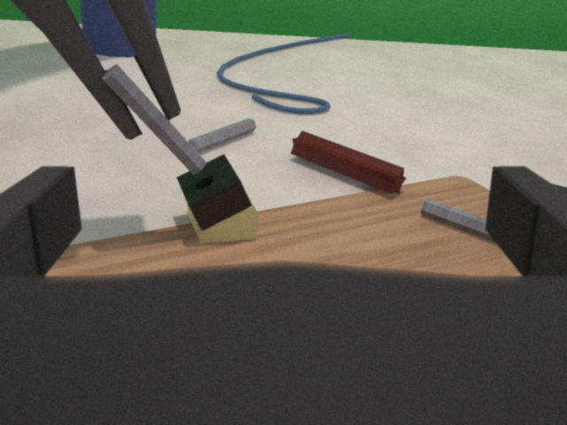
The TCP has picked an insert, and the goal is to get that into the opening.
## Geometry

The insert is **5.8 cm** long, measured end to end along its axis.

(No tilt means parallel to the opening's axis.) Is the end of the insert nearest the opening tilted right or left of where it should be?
right
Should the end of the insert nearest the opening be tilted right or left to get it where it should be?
left
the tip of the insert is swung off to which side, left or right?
right
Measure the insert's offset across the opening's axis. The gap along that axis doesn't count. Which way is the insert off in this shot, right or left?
It's off to the right.
